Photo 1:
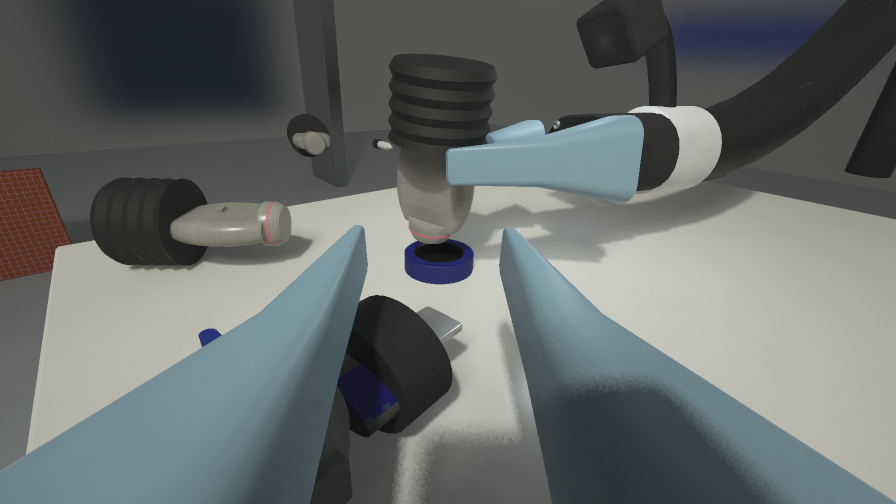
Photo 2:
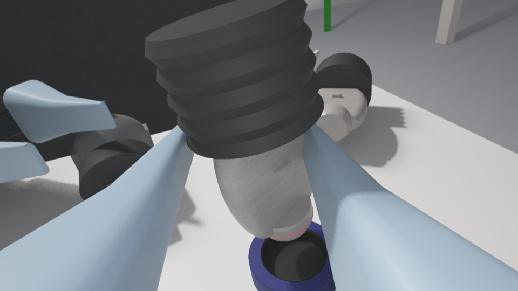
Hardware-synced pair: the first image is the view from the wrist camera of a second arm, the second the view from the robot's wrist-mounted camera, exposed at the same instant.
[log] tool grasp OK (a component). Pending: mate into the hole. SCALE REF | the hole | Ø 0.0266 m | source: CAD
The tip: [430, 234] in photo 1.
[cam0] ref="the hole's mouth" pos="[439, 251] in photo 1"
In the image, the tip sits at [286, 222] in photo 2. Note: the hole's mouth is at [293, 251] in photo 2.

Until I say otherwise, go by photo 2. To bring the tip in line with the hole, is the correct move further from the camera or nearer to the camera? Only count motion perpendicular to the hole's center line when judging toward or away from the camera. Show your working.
Photo 2: tip at [286, 222], hole at [293, 251]
Photo 1: tip at [430, 234], hole at [439, 251]
Let g be the gap along the axis, d the offset away from photo 2's camera, and s the offset to the right in photo 2
s ≈ -1.8 mm
In photo 2 it looks 11.7 mm out along the axis: 0.62 g + 0.79 d + 0.01 s = 11.7
In photo 1 it looks 9.0 mm out along the axis: 0.91 g - 0.14 d + 0.4 s = 9.0
Solving: g = 11.6 mm, d = 5.8 mm
Answer: Nearer

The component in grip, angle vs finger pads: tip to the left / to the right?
Right

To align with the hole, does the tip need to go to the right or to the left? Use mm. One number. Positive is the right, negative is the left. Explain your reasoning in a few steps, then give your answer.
Tip at [286, 222], hole at [293, 251]
Gap along the axis ≈ 11.6 mm
Pushed straight in, it lands at [288, 240]
Its miss has a component of 4.2 px to the left
Scale that way ≈ 2.33 px/mm
Offset = 4.2 / 2.33 = 1.8 mm
Answer: 1.8

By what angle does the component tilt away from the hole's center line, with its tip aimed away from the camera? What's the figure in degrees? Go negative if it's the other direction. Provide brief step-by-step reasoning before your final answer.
If it were straight, the component would be seen about 43° from end-on
It's seen about 43° from end-on
Its top leans 43 - 43 = 0°
Answer: 0

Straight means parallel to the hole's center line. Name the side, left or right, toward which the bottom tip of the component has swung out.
right

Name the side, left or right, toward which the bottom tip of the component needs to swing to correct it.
left
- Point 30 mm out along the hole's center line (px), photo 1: [440, 199]
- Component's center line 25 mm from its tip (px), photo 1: [434, 191]
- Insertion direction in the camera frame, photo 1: [-0.03, 0.90, 0.44]
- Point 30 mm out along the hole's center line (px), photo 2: [288, 198]
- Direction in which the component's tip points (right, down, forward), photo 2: [0.26, 0.81, 0.52]
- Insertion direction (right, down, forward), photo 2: [0.12, 0.84, 0.53]
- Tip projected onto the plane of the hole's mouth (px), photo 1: [430, 253]

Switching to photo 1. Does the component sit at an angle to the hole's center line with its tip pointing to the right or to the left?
Left

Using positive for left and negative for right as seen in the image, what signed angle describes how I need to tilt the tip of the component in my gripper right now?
-3°
